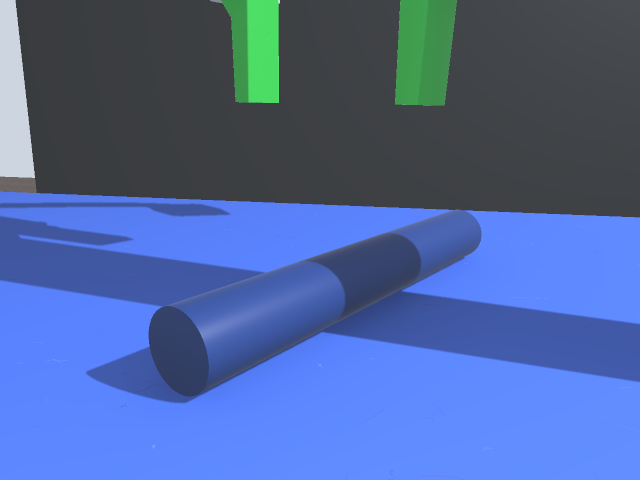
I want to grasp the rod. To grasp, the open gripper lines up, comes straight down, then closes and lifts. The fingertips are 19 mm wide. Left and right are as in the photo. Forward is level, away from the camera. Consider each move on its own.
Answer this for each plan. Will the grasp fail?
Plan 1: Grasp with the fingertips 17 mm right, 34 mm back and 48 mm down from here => Yes
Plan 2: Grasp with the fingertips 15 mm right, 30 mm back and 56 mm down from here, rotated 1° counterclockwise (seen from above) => Yes
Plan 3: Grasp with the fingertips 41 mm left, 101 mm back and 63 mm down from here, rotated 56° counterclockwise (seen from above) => Yes
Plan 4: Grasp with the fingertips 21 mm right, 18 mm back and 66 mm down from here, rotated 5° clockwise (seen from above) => No
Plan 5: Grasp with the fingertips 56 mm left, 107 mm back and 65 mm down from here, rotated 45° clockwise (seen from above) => Yes
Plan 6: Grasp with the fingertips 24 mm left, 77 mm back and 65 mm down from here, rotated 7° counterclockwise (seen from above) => No
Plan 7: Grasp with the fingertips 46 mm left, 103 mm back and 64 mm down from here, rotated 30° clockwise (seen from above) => Yes
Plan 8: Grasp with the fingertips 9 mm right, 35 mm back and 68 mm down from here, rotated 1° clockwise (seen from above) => No
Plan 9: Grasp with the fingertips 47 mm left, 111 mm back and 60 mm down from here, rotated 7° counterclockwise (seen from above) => Yes
